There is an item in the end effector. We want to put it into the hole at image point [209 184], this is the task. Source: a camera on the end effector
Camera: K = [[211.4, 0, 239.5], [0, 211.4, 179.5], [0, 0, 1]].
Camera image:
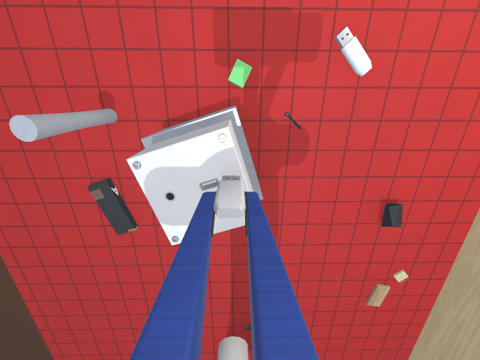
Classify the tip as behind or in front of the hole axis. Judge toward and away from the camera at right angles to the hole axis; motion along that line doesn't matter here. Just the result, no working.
In front
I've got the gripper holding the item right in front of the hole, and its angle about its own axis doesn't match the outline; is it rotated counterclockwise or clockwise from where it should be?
It's rotated 18° clockwise from where it should be.
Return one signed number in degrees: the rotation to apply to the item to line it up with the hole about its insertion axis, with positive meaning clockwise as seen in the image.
-18
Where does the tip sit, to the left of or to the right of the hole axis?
Right
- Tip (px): (231, 178)
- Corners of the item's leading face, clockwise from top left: (222, 175), (240, 175), (240, 181), (222, 181)
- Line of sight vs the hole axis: 24 degrees
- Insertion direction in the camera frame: [-0.02, -0.37, 0.93]
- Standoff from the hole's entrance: 0.13 cm
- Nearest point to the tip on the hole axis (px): (209, 185)
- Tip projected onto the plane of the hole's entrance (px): (231, 177)
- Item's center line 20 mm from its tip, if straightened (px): (230, 190)
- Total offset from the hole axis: 1.59 cm
